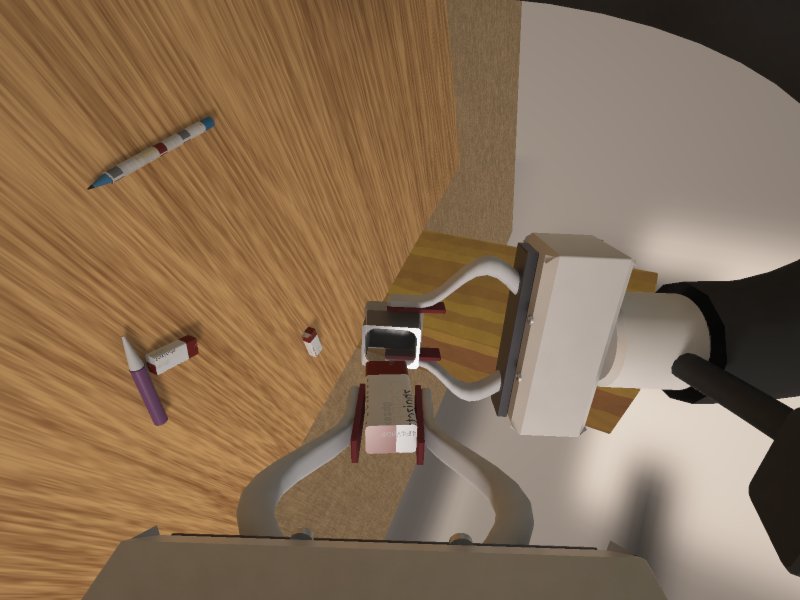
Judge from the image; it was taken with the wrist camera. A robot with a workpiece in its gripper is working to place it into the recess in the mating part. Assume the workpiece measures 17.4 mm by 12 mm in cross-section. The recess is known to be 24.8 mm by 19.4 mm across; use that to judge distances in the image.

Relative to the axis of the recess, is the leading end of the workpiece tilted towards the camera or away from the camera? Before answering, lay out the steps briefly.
If it were straight, the workpiece would be seen about 35° from end-on
It's seen about 34° from end-on
Its rear end leans 35 - 34 = 1° towards the camera, so its leading end points away from the camera
Final answer: away

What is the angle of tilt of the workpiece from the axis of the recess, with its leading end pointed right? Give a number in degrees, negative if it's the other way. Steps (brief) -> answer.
Leading end at (385,372)
30 mm back along its center line: (389,419)
If it were straight, that would be at (379,421)
The difference has a component of 9.8 px right
At about 2.8 px/mm, that's 9.8 / 2.8 = 3.5 mm
Its rear end leans asin(3.5 / 30) = 7° that way, so its leading end points left
Final answer: -7

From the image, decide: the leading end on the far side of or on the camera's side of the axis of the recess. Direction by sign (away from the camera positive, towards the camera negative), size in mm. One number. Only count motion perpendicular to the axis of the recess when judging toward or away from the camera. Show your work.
Leading end at (385,372), recess at (390,347)
Gap along the axis ≈ 29.7 mm
Pushed straight in, it lands at (390,338)
Its miss has a component of 9.2 px towards the camera
Scale that way ≈ 1.74 px/mm
Offset = 9.2 / 1.74 = 5.3 mm
Final answer: -5.3

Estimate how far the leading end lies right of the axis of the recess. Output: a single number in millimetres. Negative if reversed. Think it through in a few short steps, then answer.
Leading end at (385,372), recess at (390,347)
Gap along the axis ≈ 29.7 mm
Pushed straight in, it lands at (390,338)
Its miss has a component of 1.4 px left
Scale that way ≈ 2.01 px/mm
Offset = 1.4 / 2.01 = 0.7 mm
Final answer: -0.7

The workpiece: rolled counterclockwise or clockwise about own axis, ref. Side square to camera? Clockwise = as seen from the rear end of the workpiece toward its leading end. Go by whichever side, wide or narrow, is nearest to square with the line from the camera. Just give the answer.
clockwise

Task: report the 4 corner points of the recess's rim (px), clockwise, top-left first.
(366,328), (416,332), (414,365), (365,362)

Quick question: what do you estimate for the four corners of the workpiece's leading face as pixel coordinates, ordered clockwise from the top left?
(365,361), (406,360), (405,384), (365,385)

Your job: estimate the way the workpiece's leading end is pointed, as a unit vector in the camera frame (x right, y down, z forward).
[-0.06, -0.39, 0.92]

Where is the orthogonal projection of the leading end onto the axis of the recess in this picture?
(386,383)
